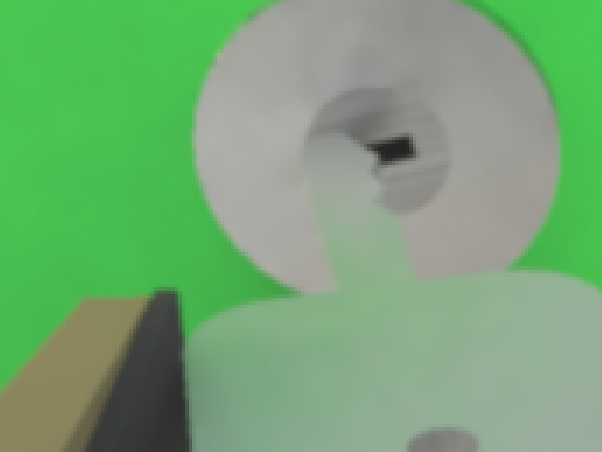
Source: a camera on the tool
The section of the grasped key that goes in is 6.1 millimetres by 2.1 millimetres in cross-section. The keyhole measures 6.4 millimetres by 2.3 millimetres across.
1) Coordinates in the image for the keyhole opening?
(378, 154)

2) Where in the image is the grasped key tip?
(333, 145)

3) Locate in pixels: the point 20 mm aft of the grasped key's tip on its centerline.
(366, 240)

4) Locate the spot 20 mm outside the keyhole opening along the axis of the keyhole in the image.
(352, 273)

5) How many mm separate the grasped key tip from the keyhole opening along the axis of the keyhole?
0 mm

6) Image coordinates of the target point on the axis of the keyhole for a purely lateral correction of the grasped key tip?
(377, 156)

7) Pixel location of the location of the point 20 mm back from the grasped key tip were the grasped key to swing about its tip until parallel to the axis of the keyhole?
(301, 264)

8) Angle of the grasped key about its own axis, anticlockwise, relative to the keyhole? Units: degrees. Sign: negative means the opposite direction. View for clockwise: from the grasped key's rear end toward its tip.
-14

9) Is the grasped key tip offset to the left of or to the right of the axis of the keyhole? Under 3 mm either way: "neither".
Left

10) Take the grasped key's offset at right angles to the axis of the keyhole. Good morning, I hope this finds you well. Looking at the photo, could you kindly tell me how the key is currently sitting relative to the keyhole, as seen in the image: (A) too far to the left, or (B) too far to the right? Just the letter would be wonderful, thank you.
A

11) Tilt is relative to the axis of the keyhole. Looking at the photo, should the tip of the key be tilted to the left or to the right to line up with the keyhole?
To the right.

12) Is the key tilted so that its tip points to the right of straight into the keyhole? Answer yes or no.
no

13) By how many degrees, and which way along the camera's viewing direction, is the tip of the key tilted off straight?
8° away from the camera

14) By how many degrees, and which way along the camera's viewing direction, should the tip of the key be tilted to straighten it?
8° toward the camera
